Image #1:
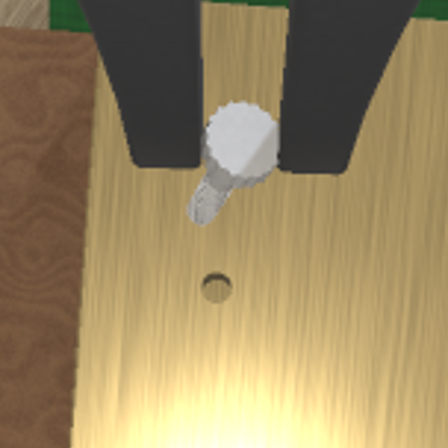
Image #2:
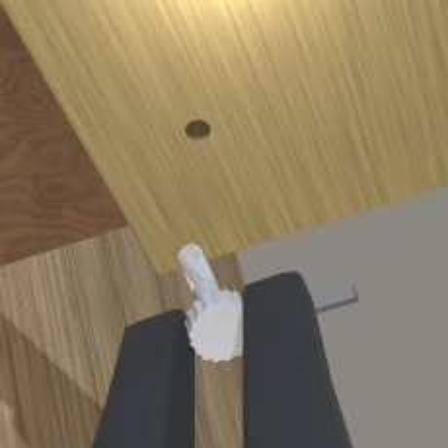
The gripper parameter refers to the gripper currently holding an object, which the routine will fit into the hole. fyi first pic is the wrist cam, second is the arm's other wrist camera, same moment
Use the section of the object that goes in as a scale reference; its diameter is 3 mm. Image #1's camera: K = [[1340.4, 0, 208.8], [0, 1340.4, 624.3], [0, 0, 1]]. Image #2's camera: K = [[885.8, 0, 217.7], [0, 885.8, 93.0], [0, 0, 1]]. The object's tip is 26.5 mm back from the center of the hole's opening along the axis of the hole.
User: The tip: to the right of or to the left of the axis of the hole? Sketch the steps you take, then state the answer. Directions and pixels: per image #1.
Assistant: Tip at [200, 211], hole at [216, 288]
Gap along the axis ≈ 26.5 mm
Pushed straight in, it lands at [204, 264]
Its miss has a component of 11.9 px to the left
Scale that way ≈ 8.3 px/mm
Offset = 11.9 / 8.3 = 1.4 mm
=> left

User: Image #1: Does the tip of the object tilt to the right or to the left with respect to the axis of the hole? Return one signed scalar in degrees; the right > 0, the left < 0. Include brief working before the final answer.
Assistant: Tip at [200, 211]
10 mm back along its center line: [226, 168]
If it were straight, that would be at [198, 186]
The difference has a component of 28.2 px to the right
At about 10.71 px/mm, that's 28.2 / 10.71 = 2.6 mm
Its tail end leans asin(2.6 / 10) = 15° that way, so its tip points to the left
=> -15

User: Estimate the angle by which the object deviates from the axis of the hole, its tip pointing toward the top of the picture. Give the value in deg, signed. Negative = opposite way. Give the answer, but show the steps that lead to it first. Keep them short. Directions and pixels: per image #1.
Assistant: Tip at [200, 211]
10 mm back along its center line: [226, 168]
If it were straight, that would be at [198, 186]
The difference has a component of 18.9 px toward the top of the picture
At about 10.93 px/mm, that's 18.9 / 10.93 = 1.7 mm
Its tail end leans asin(1.7 / 10) = 10° that way, so its tip points toward the bottom of the picture
=> -10

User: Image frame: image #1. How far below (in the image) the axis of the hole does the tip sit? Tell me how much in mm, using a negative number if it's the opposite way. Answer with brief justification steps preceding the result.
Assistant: Tip at [200, 211], hole at [216, 288]
Gap along the axis ≈ 26.5 mm
Pushed straight in, it lands at [204, 264]
Its miss has a component of 23.4 px toward the top of the picture
Scale that way ≈ 8.43 px/mm
Offset = 23.4 / 8.43 = 2.8 mm
=> -2.8
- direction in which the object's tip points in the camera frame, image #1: [-0.25, 0.11, 0.96]
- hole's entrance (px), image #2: [197, 130]
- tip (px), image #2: [190, 254]
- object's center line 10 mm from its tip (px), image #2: [209, 300]
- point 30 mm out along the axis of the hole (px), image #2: [212, 287]
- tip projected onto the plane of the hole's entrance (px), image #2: [180, 120]
